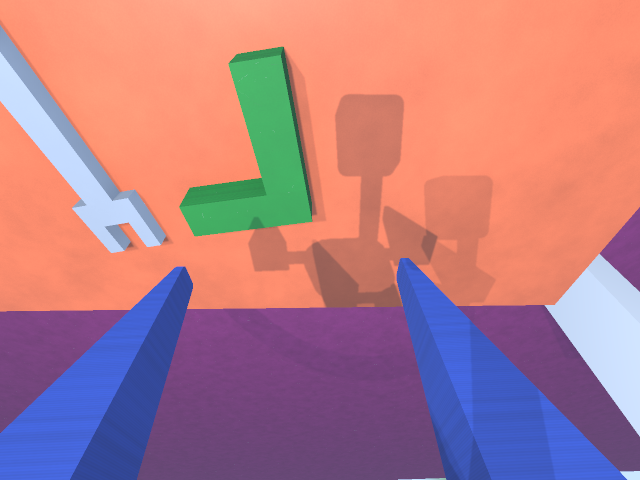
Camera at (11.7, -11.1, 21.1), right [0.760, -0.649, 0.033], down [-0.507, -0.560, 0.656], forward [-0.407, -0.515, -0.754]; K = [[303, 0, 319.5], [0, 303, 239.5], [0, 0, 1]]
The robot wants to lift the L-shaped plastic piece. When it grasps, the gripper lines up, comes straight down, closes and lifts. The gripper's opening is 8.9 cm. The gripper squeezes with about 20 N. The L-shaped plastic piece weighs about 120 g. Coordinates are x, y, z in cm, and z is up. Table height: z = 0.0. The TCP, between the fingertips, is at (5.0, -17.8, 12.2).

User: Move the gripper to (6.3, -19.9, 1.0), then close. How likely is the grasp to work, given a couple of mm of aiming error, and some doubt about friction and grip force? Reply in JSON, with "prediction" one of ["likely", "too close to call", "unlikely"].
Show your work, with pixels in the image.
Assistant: Open fingertips: (270, 166) and (393, 162)
Their height above the table: 1.0 cm
Way in: a finger hits the L-shaped plastic piece at (269, 184).
Answer: {"prediction": "unlikely"}

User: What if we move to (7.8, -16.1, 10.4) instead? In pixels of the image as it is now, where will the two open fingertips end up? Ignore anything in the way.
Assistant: (207, 187) and (427, 179)

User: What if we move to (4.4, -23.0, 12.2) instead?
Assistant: (270, 330) and (440, 323)
